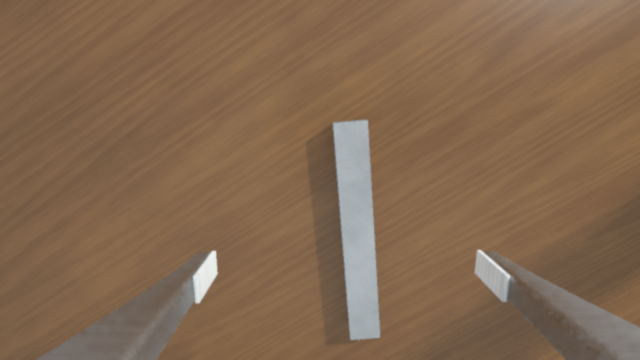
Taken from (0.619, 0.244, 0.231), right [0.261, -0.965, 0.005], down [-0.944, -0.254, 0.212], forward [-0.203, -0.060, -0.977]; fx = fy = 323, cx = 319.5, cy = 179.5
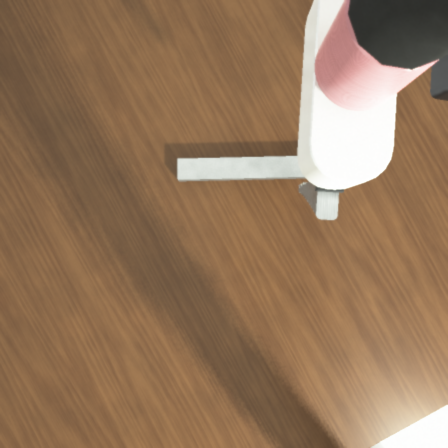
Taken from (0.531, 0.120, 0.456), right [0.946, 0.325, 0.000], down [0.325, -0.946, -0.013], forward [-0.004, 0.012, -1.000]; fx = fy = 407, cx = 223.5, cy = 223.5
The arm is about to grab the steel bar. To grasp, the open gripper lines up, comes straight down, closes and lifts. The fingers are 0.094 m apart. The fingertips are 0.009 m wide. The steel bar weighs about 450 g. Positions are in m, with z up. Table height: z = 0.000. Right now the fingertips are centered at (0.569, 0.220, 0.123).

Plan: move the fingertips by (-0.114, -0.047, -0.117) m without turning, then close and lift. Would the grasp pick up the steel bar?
No
